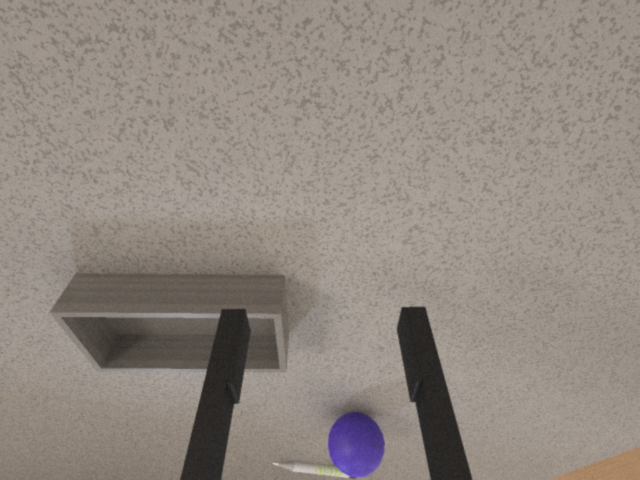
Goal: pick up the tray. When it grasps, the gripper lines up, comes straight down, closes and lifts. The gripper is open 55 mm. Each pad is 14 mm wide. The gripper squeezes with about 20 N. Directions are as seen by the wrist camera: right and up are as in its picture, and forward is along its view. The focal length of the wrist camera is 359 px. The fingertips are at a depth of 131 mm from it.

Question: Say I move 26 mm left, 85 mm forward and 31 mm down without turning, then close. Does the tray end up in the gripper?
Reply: Yes

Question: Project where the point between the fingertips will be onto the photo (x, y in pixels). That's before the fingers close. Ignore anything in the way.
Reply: (279, 338)

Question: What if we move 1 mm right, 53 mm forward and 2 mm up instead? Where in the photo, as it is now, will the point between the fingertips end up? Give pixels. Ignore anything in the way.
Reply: (325, 291)

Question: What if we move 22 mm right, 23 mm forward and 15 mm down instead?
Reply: (373, 341)

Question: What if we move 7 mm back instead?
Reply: (323, 322)

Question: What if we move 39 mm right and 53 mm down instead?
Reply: (430, 464)

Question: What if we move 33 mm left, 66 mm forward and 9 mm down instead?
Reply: (261, 308)

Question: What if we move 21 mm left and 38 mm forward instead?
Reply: (278, 301)

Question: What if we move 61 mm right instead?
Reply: (491, 318)

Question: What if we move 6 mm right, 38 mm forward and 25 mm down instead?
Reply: (334, 354)
